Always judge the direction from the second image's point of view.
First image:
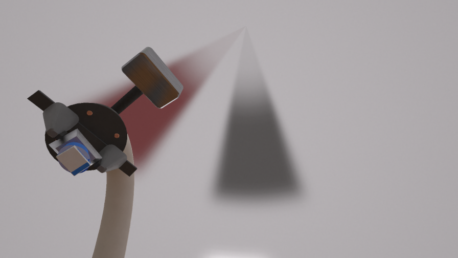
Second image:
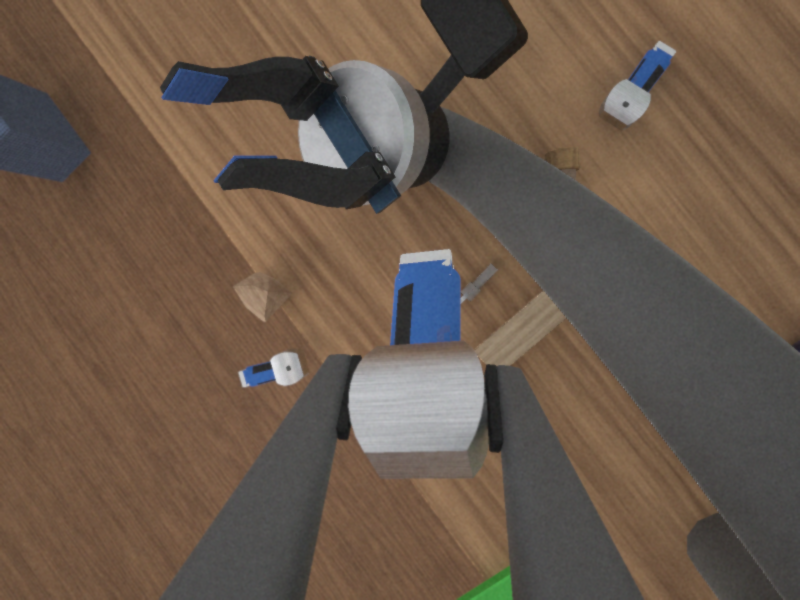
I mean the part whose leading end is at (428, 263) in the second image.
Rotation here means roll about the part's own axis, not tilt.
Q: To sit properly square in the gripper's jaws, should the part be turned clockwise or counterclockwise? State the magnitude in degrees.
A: Clockwise, 11°
